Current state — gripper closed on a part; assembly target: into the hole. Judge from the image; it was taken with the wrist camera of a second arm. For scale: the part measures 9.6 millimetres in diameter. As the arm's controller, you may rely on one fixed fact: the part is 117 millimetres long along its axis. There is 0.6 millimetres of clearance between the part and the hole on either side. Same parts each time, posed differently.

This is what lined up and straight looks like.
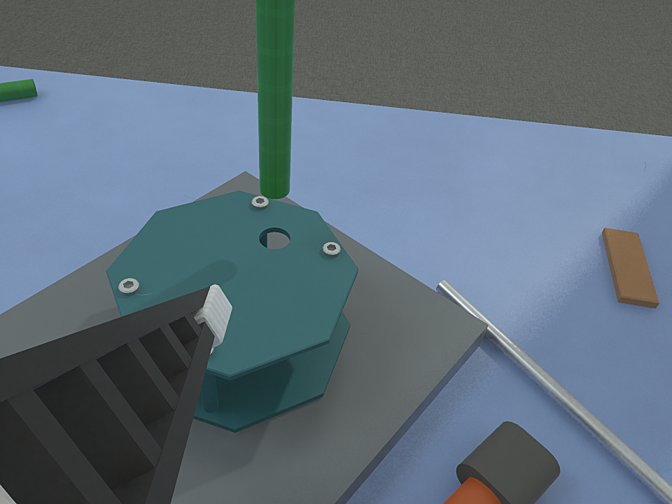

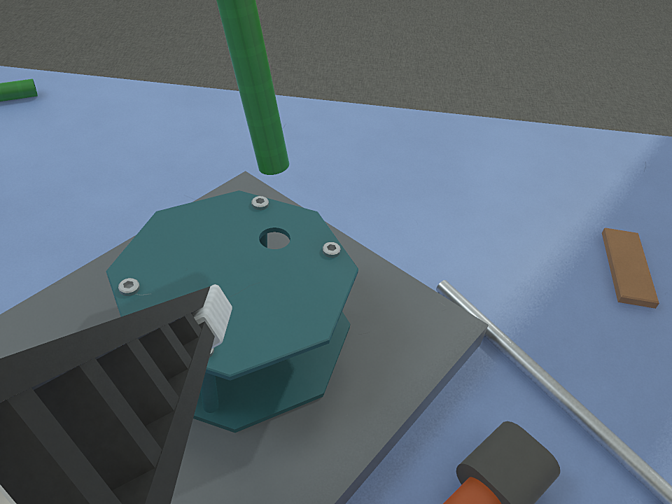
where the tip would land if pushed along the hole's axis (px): (273, 237)

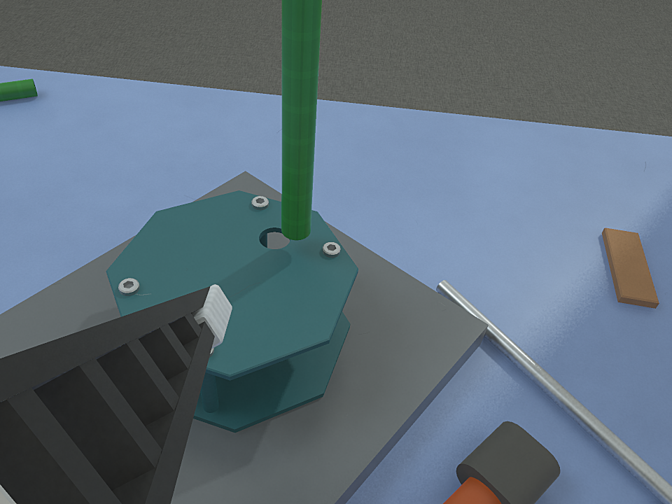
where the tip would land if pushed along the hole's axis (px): (295, 247)

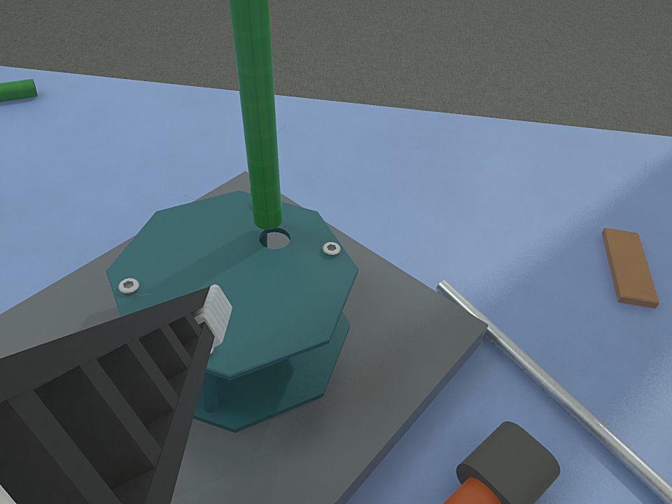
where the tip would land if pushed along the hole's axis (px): (268, 232)

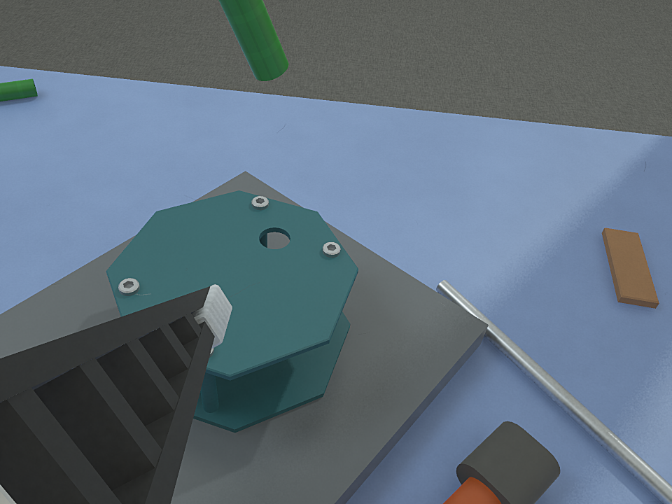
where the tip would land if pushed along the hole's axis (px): (271, 245)
